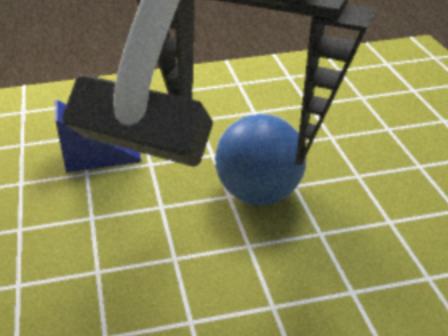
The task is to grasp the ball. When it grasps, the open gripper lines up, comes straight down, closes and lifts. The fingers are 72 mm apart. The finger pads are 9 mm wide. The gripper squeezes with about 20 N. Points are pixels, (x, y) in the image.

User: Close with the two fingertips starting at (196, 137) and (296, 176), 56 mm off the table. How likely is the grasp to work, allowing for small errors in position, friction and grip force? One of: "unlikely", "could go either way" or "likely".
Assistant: unlikely
